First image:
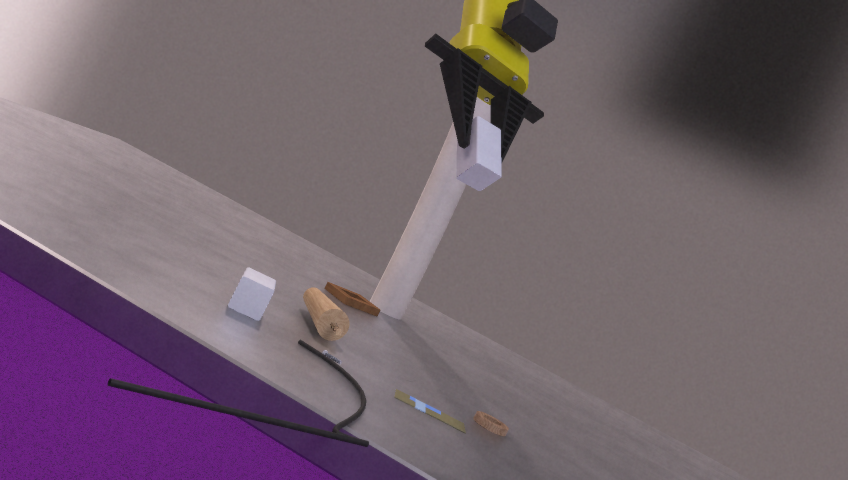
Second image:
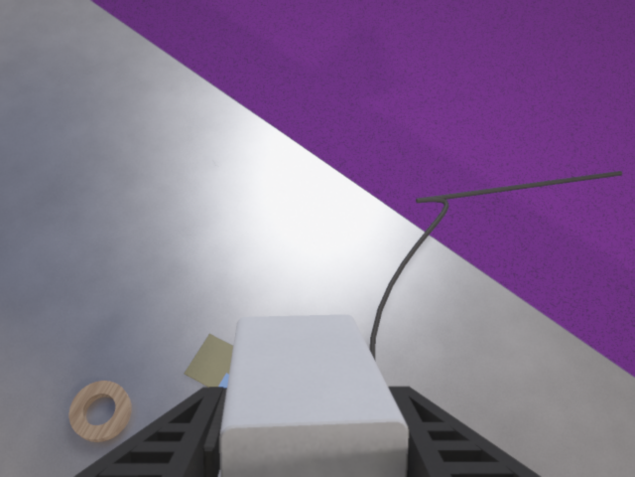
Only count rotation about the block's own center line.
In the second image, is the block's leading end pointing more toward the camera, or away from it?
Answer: away
